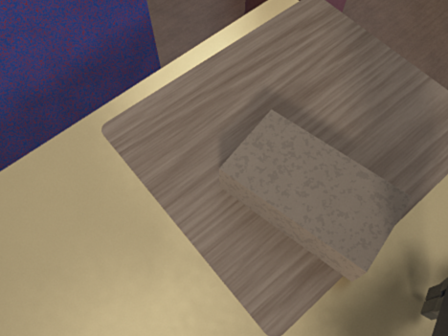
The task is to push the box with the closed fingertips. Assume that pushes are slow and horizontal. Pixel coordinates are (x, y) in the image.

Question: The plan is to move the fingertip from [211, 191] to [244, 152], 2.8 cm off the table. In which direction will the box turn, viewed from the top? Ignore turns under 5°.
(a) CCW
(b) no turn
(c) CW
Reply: c
